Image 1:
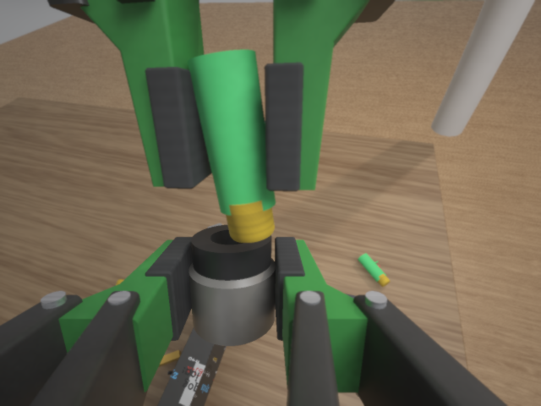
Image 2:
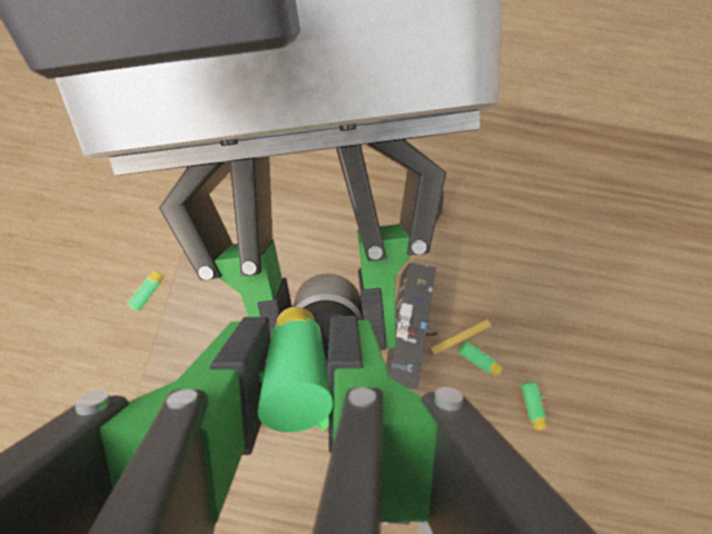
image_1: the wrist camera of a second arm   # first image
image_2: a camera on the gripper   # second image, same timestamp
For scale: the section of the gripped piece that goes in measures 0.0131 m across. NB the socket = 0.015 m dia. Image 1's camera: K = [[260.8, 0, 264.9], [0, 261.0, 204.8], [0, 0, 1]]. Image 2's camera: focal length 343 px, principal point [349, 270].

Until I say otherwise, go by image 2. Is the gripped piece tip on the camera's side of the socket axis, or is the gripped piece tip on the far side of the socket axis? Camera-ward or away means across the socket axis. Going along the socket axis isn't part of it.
camera's side

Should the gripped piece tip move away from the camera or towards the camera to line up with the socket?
away

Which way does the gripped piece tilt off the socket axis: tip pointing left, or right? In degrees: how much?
6 degrees left

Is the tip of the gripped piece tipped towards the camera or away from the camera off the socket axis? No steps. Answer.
away

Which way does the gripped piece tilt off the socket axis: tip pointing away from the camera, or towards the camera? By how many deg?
9 degrees away
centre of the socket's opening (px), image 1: [232, 236]
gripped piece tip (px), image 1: [252, 231]
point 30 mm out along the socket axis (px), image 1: [229, 147]
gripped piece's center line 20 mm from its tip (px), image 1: [240, 164]
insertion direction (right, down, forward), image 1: [0.00, 0.97, 0.24]
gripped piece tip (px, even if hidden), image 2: [296, 324]
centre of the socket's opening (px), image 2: [325, 343]
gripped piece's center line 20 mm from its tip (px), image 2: [295, 352]
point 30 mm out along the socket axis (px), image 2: [321, 404]
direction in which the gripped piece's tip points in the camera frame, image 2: [-0.15, -0.24, 0.96]
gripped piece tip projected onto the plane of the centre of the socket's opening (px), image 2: [298, 315]
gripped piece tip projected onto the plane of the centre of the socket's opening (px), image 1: [252, 252]

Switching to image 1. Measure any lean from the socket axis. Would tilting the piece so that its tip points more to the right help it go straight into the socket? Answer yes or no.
no

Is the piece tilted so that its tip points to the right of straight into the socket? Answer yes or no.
yes
